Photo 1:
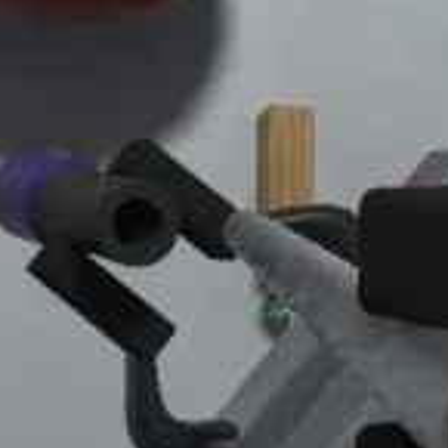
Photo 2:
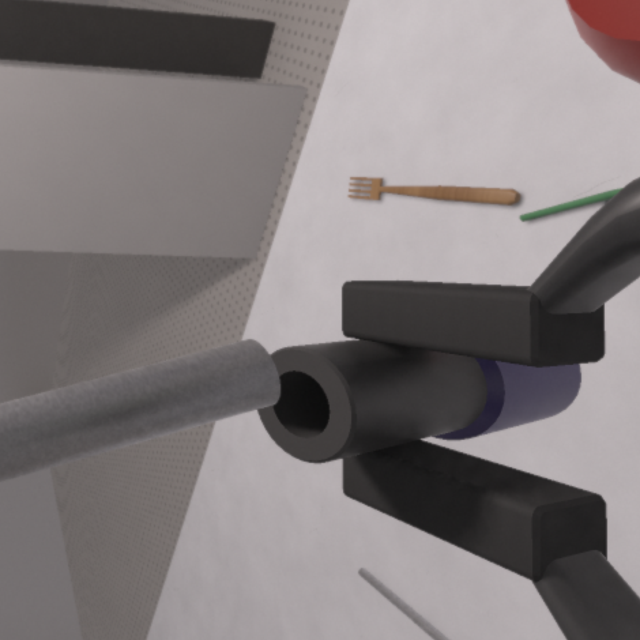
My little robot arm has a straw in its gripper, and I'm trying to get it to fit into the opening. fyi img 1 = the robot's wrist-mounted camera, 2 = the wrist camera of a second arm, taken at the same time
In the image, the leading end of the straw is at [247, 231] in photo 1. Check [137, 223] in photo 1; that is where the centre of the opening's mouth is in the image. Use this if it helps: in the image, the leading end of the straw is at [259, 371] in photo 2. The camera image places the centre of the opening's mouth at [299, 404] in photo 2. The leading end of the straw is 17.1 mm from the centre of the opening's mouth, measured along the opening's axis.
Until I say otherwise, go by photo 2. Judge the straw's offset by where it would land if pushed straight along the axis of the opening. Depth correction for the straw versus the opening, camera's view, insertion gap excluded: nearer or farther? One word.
farther

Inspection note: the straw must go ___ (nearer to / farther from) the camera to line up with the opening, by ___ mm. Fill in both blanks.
Farther from, 9.9 mm

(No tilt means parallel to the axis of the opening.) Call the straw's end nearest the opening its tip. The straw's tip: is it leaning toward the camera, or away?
toward

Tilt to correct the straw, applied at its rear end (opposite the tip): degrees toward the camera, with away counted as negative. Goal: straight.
21°

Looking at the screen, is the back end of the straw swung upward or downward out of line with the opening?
downward

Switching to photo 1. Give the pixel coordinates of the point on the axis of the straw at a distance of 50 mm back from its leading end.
[284, 260]

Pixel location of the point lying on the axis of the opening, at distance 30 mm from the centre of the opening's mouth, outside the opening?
[219, 243]

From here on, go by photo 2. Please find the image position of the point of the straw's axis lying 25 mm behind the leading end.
[37, 432]

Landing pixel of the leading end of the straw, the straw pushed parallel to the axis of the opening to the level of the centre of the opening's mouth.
[357, 359]

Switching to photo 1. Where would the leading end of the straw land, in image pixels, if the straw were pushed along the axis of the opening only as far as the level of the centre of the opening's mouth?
[199, 221]
